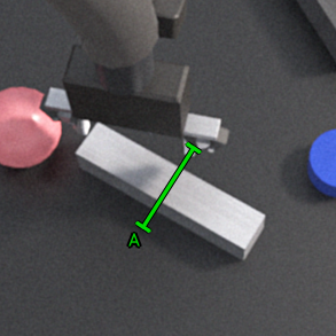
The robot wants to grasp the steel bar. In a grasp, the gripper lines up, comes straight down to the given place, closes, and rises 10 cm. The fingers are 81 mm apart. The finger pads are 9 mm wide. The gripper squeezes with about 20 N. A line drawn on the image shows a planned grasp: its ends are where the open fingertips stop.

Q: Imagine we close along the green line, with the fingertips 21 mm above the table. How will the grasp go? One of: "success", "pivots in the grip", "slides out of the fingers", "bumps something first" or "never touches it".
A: success
